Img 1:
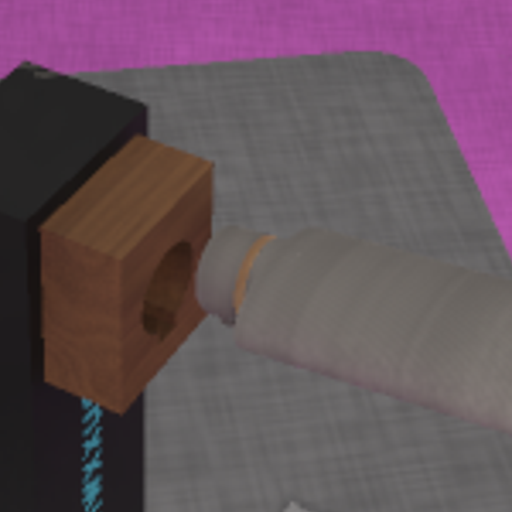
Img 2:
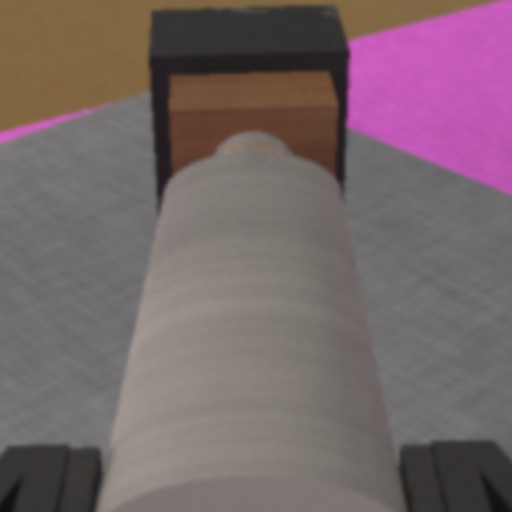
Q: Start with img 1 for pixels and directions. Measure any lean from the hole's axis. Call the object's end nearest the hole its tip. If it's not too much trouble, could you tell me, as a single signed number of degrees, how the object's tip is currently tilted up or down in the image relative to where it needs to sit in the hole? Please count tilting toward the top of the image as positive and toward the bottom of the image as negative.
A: -4°

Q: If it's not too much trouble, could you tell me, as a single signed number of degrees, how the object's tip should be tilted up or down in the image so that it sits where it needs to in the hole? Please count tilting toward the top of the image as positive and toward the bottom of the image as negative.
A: +4°

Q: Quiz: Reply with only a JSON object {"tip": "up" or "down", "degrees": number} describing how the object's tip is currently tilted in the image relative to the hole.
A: {"tip": "down", "degrees": 4}

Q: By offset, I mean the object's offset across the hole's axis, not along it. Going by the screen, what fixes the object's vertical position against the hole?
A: Bring it lower

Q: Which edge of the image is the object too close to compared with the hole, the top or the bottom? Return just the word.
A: top

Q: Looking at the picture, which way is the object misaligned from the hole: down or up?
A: Up

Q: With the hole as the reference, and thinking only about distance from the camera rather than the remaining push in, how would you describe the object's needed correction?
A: Further from the camera

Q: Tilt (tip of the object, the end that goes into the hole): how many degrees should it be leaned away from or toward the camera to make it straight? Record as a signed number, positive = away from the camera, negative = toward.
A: -8°

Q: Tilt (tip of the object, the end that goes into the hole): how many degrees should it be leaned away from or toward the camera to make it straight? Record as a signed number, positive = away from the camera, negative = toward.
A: -8°
